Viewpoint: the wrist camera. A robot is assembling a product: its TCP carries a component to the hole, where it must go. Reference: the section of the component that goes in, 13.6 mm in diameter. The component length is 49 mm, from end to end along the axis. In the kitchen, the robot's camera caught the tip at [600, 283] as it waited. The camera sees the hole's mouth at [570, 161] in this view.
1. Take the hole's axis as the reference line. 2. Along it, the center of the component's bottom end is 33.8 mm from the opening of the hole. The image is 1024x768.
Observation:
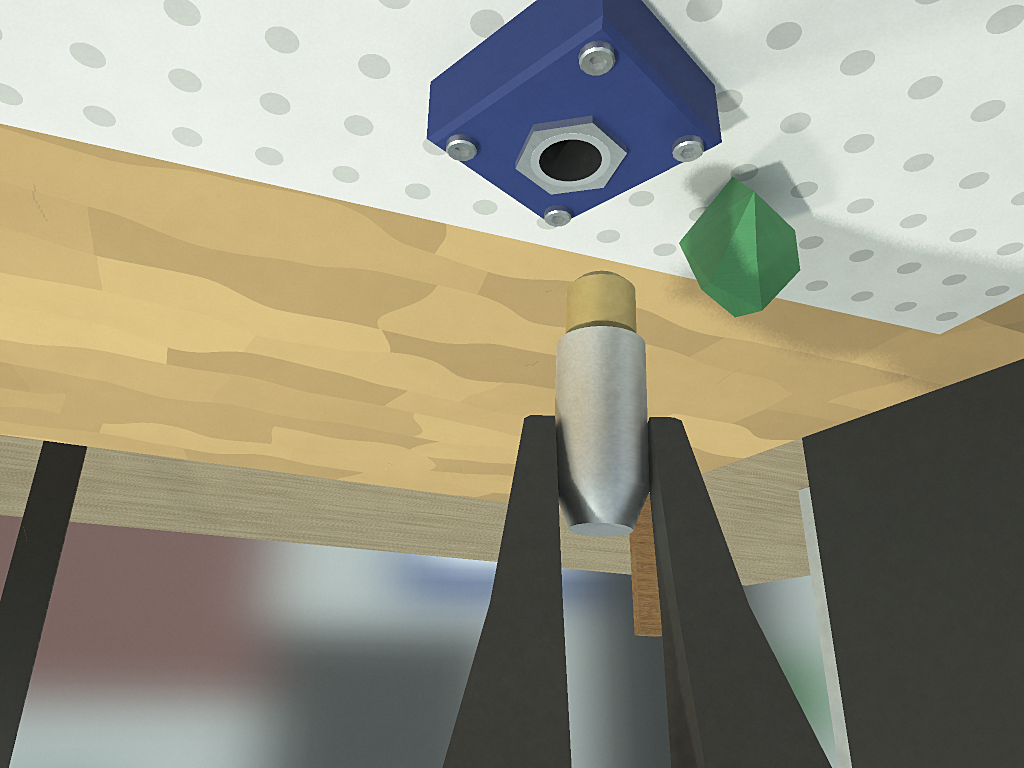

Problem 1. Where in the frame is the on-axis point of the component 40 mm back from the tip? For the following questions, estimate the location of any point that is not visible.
[600, 478]

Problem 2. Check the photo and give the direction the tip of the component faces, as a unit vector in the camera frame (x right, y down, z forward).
[0.05, -0.92, 0.39]

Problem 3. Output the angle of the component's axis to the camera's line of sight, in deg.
59°

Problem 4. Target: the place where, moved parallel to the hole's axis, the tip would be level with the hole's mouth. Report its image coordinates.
[594, 148]

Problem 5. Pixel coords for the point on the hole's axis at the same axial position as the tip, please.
[574, 294]

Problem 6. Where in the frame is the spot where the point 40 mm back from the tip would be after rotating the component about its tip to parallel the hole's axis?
[609, 478]

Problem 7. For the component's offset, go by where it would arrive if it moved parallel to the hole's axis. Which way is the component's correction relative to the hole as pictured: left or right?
Left

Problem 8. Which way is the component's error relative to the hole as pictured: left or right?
Right

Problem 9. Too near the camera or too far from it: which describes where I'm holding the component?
Too near the camera.

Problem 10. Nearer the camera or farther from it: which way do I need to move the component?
Farther from it.

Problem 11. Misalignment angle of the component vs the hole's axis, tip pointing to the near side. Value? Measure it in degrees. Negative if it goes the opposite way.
-1
